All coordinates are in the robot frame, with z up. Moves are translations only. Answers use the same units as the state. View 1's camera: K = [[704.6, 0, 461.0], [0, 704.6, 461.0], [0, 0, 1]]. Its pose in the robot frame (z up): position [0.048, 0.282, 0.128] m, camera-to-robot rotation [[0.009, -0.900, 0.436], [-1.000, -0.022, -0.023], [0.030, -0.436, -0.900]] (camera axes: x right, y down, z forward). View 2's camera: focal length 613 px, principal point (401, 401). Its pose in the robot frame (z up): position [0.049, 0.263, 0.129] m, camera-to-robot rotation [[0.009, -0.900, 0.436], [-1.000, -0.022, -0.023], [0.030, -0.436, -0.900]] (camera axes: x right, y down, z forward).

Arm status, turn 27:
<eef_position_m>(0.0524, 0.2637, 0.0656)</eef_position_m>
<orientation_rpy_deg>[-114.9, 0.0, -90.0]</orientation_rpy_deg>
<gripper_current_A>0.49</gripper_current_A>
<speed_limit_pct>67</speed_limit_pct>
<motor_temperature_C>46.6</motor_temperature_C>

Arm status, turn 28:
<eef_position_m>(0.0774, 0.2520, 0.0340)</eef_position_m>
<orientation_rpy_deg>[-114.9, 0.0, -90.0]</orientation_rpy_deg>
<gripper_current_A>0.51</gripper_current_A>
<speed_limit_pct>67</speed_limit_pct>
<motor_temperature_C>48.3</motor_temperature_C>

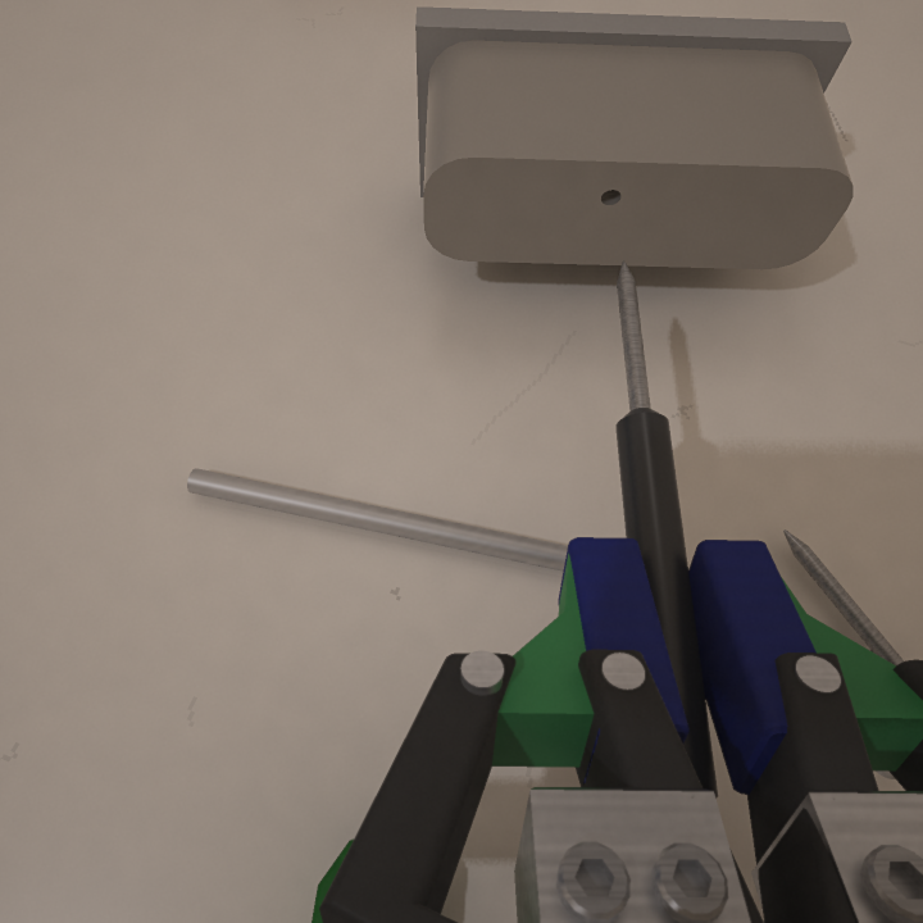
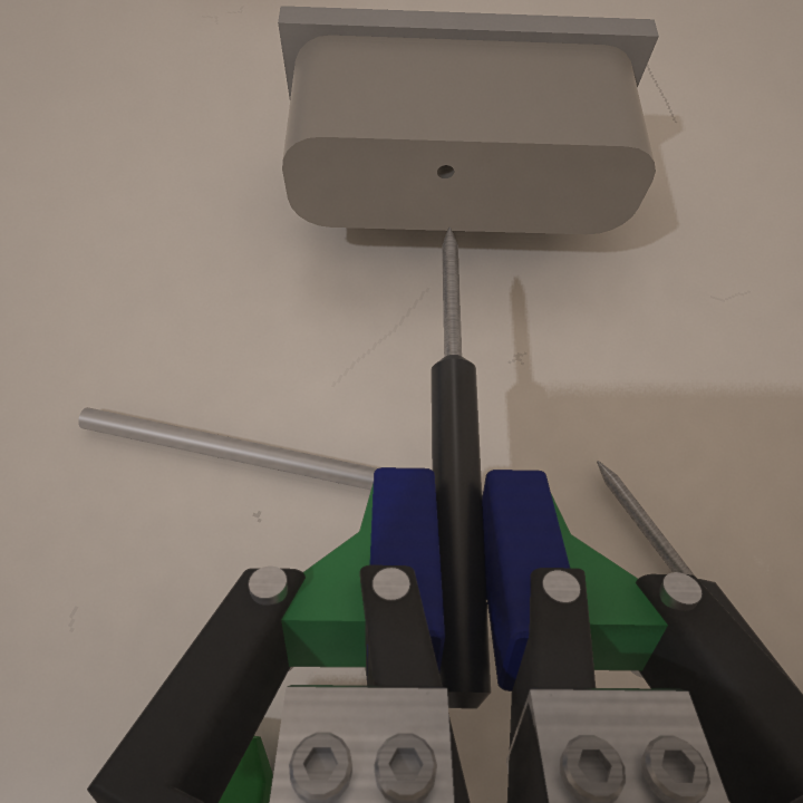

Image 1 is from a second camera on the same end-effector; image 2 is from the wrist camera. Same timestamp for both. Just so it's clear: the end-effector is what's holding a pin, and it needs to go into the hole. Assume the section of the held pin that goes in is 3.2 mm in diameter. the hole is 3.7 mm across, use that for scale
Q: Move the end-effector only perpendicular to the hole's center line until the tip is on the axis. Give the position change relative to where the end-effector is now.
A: (0.0000, 0.0001, -0.0026)
